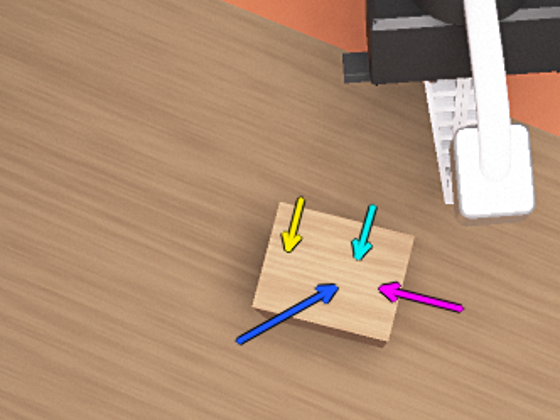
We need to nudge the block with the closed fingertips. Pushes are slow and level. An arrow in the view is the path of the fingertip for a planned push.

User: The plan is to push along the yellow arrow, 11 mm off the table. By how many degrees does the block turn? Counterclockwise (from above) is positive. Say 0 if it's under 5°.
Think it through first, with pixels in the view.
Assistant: The push goes from (301, 200) to (288, 248).
In the view, it goes mostly down.
The center of mass is at (334, 280). Projected to the push's height, it's at (335, 286).
The push's line passes left of the center of mass.
Pushing down, left of the center of mass, turns it counterclockwise.
Answer: 15
